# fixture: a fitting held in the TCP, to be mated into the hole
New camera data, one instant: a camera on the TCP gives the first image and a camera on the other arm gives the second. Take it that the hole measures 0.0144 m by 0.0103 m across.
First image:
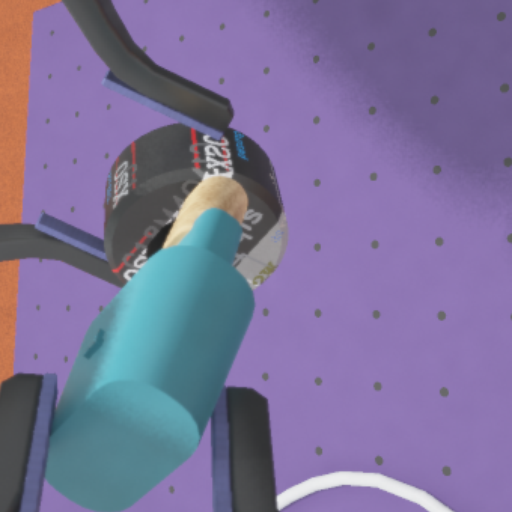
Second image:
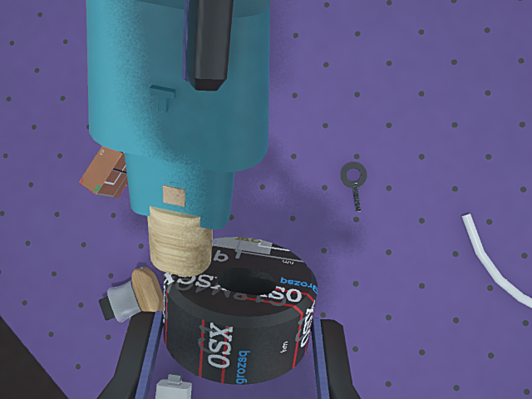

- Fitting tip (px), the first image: (215, 204)
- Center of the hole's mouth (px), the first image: (177, 245)
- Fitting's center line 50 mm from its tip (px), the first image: (138, 391)
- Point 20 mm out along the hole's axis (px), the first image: (182, 319)
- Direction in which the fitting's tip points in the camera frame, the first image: [0.27, -0.47, 0.84]
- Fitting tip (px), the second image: (181, 258)
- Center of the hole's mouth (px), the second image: (246, 280)
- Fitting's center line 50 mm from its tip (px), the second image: (180, 57)
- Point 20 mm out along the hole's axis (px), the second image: (254, 204)
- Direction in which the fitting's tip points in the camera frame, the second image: [-0.12, 0.73, 0.67]
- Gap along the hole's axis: 5 mm
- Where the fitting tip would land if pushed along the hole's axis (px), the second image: (180, 275)
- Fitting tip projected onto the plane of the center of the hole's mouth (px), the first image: (213, 189)
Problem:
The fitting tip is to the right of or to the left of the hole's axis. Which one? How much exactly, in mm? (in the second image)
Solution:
Left, 16 mm
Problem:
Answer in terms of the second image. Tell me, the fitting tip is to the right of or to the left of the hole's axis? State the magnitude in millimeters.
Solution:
Left, 16 mm
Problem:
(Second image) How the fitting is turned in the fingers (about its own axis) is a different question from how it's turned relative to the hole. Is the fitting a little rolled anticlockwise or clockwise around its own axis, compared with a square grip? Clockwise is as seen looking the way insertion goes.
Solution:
Clockwise
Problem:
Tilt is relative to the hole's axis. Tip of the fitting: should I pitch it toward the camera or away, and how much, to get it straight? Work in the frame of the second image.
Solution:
Toward, 19°
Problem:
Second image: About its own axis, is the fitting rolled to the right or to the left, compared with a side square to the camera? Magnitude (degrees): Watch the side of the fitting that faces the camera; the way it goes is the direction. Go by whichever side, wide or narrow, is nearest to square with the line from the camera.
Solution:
Left, 18°
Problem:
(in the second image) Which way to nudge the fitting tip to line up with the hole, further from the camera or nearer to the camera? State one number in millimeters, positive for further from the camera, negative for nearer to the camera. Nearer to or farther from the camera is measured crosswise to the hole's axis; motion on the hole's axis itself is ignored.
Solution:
-1
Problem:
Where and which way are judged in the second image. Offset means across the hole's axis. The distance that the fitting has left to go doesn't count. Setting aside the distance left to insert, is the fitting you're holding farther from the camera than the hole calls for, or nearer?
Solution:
Farther
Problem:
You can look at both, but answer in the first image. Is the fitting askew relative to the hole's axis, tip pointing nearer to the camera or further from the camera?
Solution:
Further
